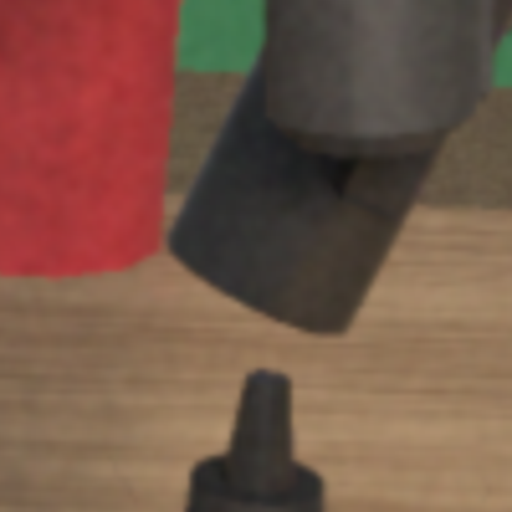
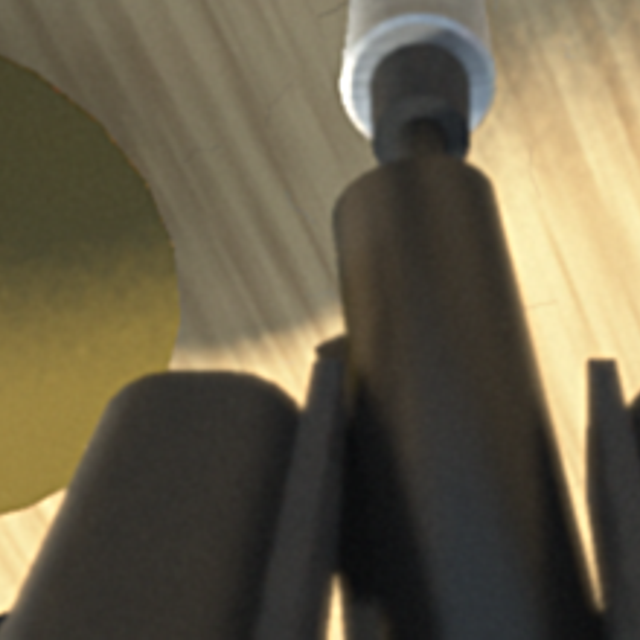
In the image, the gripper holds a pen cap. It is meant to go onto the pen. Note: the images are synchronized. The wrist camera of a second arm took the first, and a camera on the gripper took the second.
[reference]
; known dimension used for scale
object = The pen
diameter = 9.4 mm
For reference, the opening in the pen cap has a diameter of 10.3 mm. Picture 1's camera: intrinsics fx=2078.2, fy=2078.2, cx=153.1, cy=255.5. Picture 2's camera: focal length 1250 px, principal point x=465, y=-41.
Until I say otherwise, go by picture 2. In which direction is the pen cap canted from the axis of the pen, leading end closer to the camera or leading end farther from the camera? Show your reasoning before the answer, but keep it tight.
If it were straight, the pen cap would be seen about 31° from end-on
It's seen about 52° from end-on
Its tail end leans 52 - 31 = 21° farther from the camera, so its leading end points closer to the camera
=> Closer
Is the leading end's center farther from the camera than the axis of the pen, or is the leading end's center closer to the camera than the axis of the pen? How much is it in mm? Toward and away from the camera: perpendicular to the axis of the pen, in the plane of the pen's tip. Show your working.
Picture 2: leading end at x=414, y=208, pen at x=422, y=181
Picture 1: leading end at x=255, y=287, pen at x=268, y=377
Let g be the gap along the axis, d the offset away from picture 2's camera, and s the offset to the right in picture 2
s ≈ -0.7 mm
In picture 2 it looks 1.9 mm out along the axis: 0.5 g + 0.86 d + 0.01 s = 1.9
In picture 1 it looks 5.3 mm out along the axis: 0.94 g - 0.05 d + 0.34 s = 5.3
Solving: g = 5.8 mm, d = -1.2 mm
=> 1.2 mm closer
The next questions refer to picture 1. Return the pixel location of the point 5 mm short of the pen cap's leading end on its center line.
x=292, y=214
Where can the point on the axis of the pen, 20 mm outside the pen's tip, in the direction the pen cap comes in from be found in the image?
x=300, y=58
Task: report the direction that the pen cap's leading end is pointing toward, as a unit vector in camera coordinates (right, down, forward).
[-0.44, 0.87, 0.22]
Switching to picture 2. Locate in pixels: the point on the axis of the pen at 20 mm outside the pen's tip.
x=427, y=341
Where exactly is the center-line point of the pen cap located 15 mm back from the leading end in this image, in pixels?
x=447, y=389
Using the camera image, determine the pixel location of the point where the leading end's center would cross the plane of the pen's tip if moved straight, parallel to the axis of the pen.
x=413, y=168
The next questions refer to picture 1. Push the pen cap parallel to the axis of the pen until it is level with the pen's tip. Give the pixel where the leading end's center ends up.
x=246, y=378
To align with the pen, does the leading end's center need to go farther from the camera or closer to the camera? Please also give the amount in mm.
0.5 mm farther
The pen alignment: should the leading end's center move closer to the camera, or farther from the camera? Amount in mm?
0.5 mm farther
